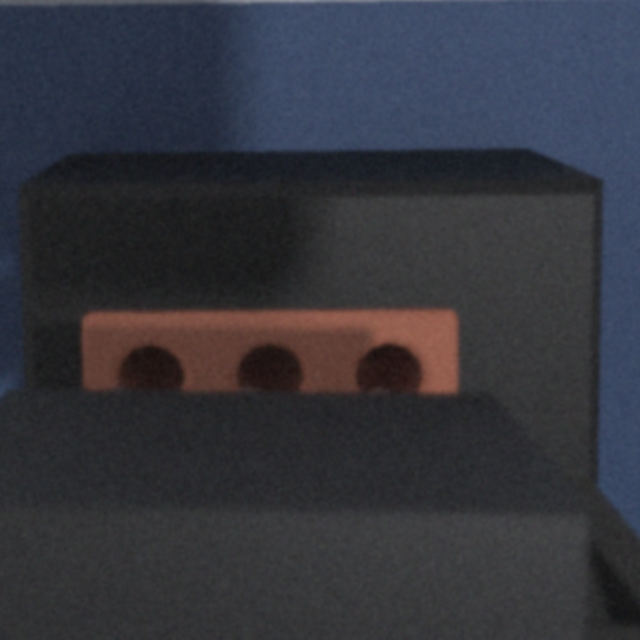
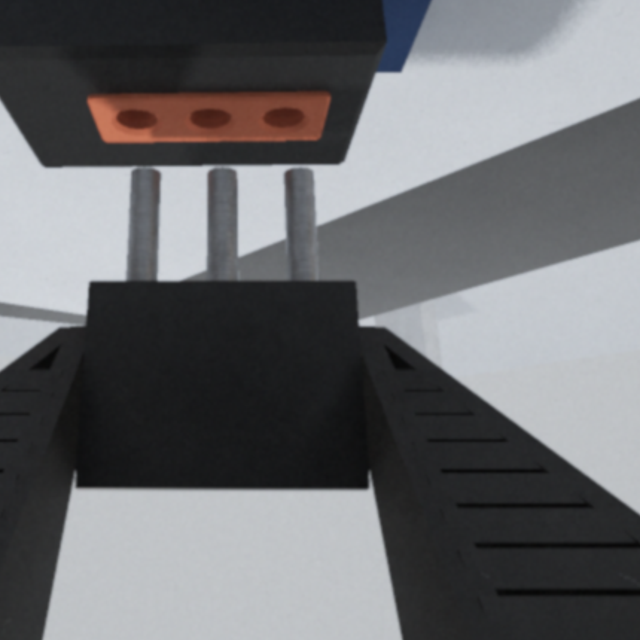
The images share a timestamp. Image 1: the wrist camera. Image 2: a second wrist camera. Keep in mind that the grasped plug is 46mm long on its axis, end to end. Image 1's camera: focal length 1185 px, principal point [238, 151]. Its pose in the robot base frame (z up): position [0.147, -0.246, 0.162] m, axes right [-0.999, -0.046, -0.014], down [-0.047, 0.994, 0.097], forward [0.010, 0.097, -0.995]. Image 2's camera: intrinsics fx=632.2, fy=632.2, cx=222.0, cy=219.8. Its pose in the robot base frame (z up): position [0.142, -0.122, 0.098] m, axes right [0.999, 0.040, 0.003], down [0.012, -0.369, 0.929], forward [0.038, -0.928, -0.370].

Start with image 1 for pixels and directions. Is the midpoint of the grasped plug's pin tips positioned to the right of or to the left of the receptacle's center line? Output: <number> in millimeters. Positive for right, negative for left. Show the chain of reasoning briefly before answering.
Tip at [249, 412], receptacle at [270, 379]
Gap along the axis ≈ 9.4 mm
Pushed straight in, it lands at [250, 382]
Its miss has a component of 20.0 px left
Scale that way ≈ 9.97 px/mm
Offset = 20.0 / 9.97 = 2.0 mm
=> -2.0
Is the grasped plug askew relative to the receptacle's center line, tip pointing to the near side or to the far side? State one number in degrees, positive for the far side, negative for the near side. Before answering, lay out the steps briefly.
If it were straight, the grasped plug would be seen about 18° from end-on
It's seen about 14° from end-on
Its rear end leans 18 - 14 = 4° to the near side, so its tip points to the far side
=> 4
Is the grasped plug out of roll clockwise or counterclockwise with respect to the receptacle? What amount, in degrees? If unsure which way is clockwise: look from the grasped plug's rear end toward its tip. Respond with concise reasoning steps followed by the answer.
Across its tip, its midline runs from [96, 411] to [403, 413]
Matched to the receptacle, that would run from [96, 413] to [403, 411]
So it's rolled about 1° clockwise
=> 1° clockwise
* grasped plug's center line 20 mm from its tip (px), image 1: [249, 479]
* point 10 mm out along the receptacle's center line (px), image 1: [271, 410]
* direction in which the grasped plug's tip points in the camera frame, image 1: [0.01, -0.03, 1.00]
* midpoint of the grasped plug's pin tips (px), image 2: [222, 172]
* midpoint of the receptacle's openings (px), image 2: [210, 122]
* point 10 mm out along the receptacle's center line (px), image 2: [209, 177]
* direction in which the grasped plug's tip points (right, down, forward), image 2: [0.00, -0.95, 0.31]
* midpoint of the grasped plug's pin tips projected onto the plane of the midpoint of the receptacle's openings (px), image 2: [222, 120]
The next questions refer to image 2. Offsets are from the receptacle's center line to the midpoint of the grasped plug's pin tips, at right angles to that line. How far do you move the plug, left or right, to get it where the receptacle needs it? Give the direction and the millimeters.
2.0 mm left
